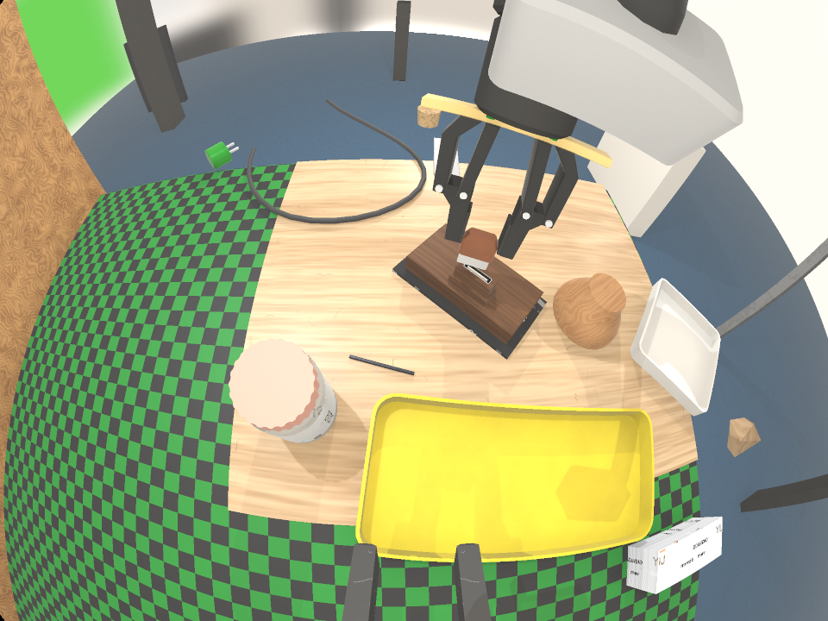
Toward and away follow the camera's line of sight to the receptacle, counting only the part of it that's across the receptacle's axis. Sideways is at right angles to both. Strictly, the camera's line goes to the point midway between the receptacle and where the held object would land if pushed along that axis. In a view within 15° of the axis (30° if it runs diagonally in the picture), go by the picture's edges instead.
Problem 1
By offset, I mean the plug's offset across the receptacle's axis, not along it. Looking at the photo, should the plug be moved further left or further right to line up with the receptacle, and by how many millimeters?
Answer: Further right, 6 mm
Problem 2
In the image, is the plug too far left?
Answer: Yes
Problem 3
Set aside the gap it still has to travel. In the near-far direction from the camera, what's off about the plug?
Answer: It's too far from the camera.
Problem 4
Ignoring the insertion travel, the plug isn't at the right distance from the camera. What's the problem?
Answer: It's too far from the camera.
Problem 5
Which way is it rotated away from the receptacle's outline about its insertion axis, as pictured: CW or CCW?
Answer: CCW
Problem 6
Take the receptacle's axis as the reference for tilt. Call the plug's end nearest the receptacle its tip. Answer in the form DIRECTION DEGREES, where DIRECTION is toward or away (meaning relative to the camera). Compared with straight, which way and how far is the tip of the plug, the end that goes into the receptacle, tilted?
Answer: toward 4
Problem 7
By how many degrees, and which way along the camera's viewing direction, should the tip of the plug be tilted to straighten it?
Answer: 4° away from the camera
